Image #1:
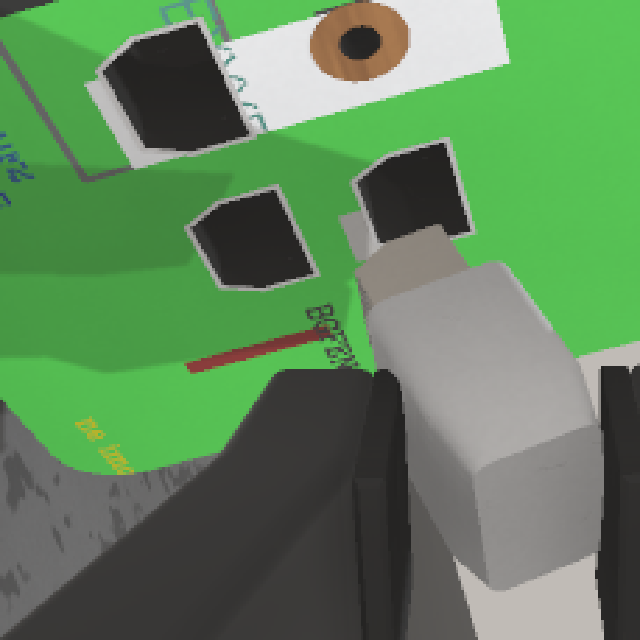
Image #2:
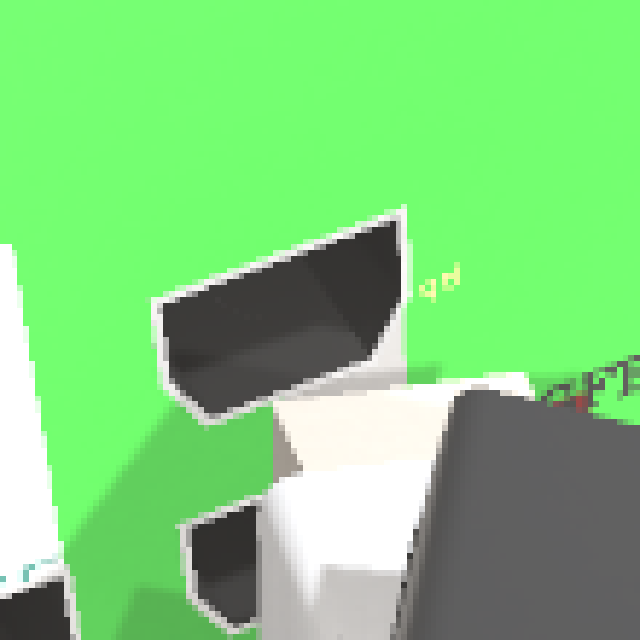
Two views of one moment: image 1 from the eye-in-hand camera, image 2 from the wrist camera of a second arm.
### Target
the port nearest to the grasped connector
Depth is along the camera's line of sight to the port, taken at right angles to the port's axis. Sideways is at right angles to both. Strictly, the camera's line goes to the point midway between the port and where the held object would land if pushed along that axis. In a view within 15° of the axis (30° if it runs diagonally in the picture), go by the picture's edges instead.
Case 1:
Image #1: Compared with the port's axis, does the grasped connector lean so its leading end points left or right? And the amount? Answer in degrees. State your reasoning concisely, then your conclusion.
Leading end at (404, 291)
30 mm back along its center line: (533, 495)
If it were straight, that would be at (460, 559)
The difference has a component of 84.1 px right
At about 11.7 px/mm, that's 84.1 / 11.7 = 7.2 mm
Its tail end leans asin(7.2 / 30) = 14° that way, so its leading end points left
So: Left, 14 degrees
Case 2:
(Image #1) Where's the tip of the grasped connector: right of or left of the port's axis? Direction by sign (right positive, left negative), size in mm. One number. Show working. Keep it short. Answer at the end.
Leading end at (404, 291), port at (412, 200)
Gap along the axis ≈ 9.2 mm
Pushed straight in, it lands at (389, 221)
Its miss has a component of 27.3 px left
Scale that way ≈ 9.91 px/mm
Offset = 27.3 / 9.91 = 2.8 mm
So: -2.8
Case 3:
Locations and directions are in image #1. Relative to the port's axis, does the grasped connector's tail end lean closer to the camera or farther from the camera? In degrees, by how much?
Closer, 12 degrees
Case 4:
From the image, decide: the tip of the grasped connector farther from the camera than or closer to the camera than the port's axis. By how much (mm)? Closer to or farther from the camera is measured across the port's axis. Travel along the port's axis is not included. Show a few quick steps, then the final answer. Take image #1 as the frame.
Image #1: leading end at (404, 291), port at (412, 200)
Image #2: leading end at (396, 460), port at (285, 325)
Let g be the gap along the axis, d the offset away from image #1's camera, and s the offset to the right in image #1
s ≈ -2.8 mm
In image #1 it looks 8.4 mm out along the axis: 0.75 g + 0.66 d + 0.01 s = 8.4
In image #2 it looks 0.9 mm across the axis (right is positive): 0.91 d + 0.42 s = 0.9
Solving: g = 9.2 mm, d = 2.3 mm
So: Farther, 2.3 mm
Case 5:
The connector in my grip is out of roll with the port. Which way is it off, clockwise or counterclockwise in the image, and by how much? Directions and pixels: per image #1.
Clockwise, by 8°.
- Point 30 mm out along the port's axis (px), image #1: (468, 451)
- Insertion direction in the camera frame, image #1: [-0.18, -0.84, 0.51]
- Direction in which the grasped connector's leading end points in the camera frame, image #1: [-0.38, -0.65, 0.65]
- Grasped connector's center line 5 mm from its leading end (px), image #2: (420, 508)
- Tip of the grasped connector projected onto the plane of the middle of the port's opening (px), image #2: (323, 352)
